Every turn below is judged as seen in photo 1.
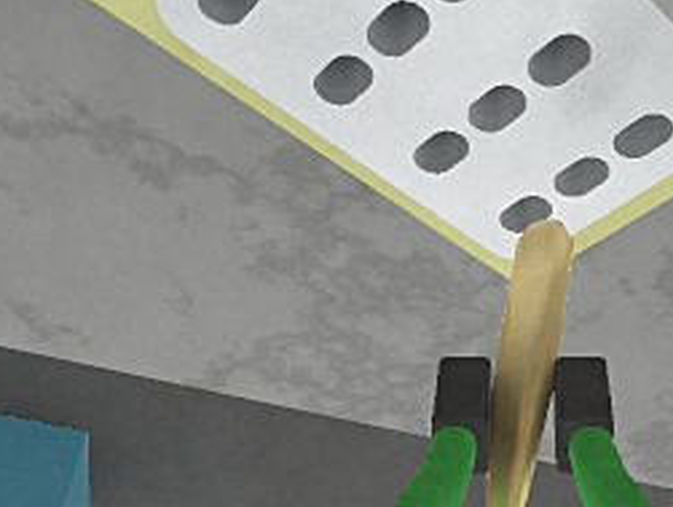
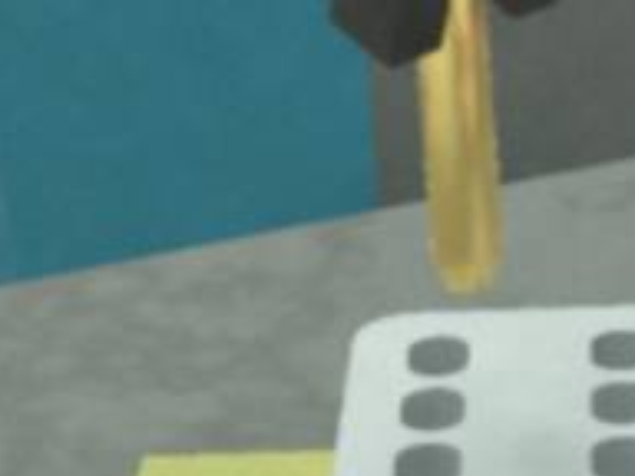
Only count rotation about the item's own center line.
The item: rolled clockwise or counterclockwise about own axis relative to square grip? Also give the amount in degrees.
counterclockwise, 31 degrees
